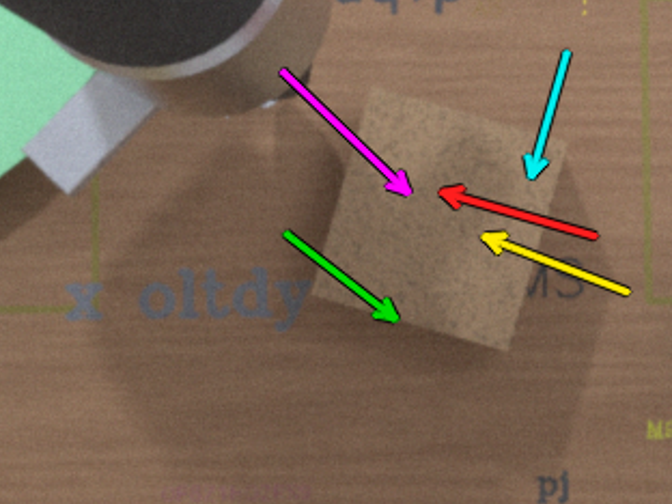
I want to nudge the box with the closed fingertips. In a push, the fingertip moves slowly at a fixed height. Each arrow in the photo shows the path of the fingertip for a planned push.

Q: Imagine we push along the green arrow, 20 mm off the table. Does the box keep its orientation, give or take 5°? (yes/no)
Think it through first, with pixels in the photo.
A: The push goes from (286, 234) to (394, 318).
In the photo, it goes mostly right.
The center of mass is at (443, 223).
The push's line passes below the center of mass.
Pushing right, below the center of mass, turns it counterclockwise.
Answer: no
